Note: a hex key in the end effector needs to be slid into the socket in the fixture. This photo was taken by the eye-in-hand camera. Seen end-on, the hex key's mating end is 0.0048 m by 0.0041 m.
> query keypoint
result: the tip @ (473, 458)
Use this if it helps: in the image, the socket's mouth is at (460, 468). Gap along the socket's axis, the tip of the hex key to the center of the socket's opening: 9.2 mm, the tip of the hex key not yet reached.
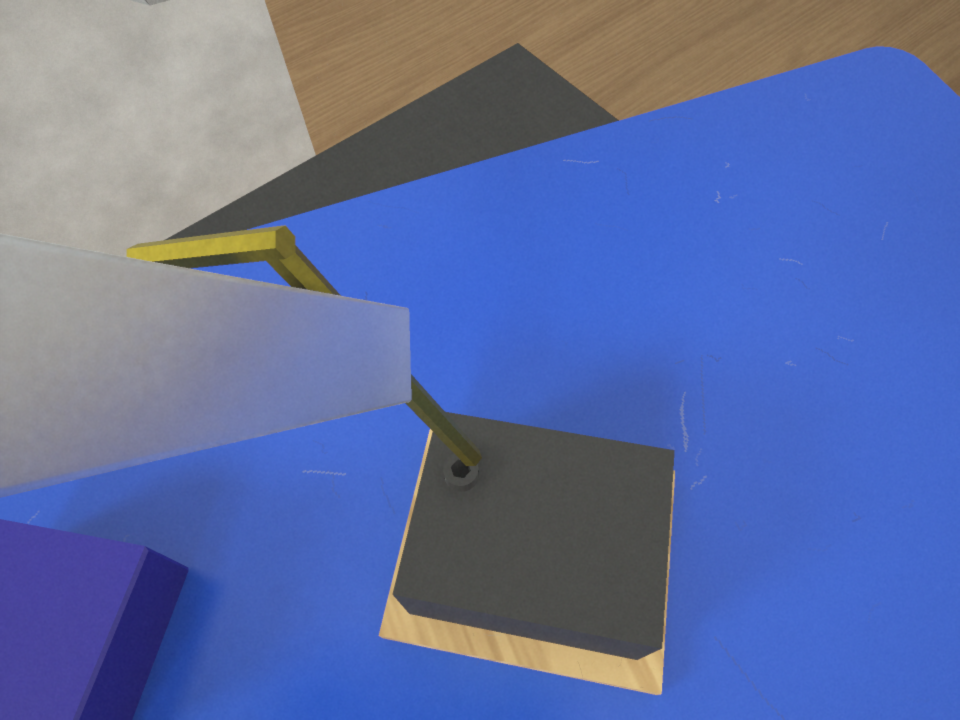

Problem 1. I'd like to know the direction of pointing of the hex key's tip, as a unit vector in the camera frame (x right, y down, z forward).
[0.35, 0.51, 0.78]

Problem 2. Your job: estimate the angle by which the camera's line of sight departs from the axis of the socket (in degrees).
19.5°

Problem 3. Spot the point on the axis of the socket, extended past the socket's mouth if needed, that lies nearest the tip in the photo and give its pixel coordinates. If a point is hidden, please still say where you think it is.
(458, 455)

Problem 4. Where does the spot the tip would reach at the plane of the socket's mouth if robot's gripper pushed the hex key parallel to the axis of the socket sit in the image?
(474, 471)

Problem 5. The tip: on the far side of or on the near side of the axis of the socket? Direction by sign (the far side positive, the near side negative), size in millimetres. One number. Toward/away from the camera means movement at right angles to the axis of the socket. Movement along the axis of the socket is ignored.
-1

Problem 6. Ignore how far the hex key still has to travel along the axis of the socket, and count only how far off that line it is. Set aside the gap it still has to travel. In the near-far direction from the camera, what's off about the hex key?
It's too near the camera.

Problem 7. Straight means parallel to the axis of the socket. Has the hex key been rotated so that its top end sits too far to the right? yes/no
no

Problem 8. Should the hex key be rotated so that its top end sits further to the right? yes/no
yes

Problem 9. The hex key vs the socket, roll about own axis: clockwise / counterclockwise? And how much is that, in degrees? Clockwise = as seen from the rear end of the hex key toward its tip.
0.0°

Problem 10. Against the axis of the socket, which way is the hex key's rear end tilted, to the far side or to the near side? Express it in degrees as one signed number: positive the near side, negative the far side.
-7.5

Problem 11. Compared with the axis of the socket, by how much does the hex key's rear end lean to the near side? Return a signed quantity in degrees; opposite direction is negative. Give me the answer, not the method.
-7.5
